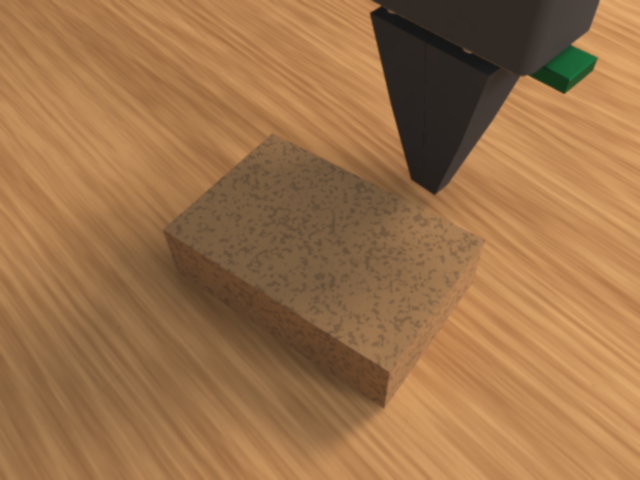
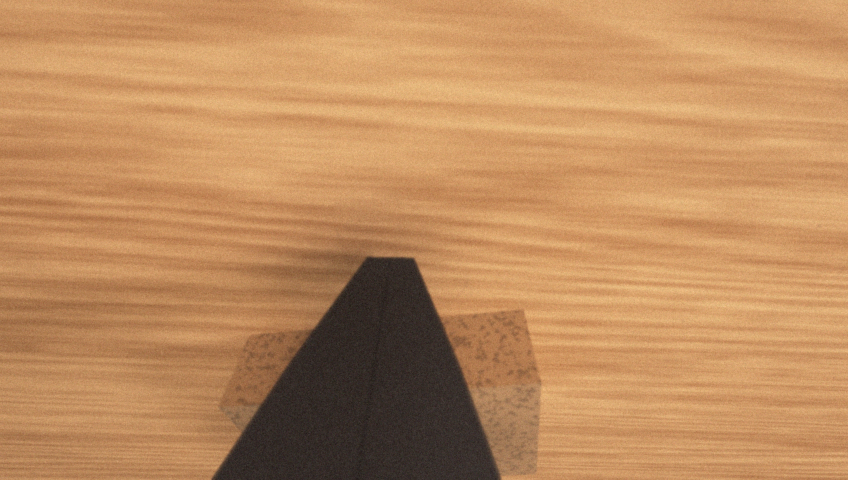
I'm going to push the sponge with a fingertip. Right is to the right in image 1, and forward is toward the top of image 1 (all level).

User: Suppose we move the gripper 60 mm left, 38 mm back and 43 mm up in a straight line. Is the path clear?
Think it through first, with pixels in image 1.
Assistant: Path of the gripper's tip: [428, 184] to [294, 180]
Height above the table: 7 mm to 49 mm
After 35 mm, a finger hits the sponge at [384, 190].
Answer: No
